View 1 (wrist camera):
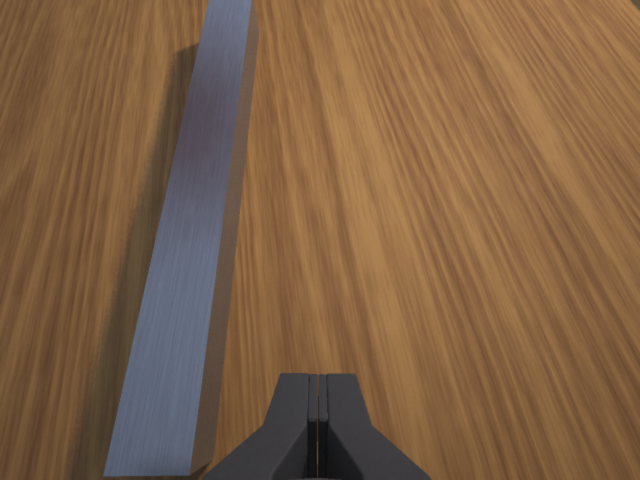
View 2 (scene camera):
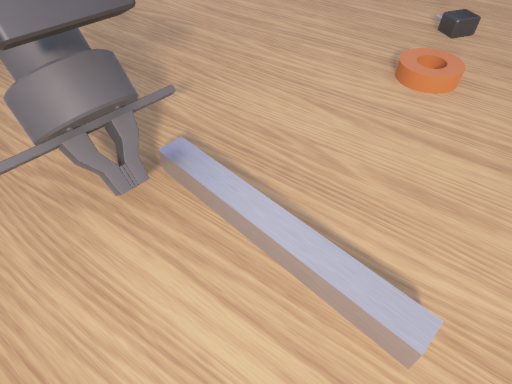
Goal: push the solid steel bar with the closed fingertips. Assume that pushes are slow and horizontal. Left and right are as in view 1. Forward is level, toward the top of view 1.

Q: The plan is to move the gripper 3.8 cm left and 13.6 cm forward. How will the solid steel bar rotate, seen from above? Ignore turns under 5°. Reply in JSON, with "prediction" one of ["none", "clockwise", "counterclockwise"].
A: {"prediction": "none"}
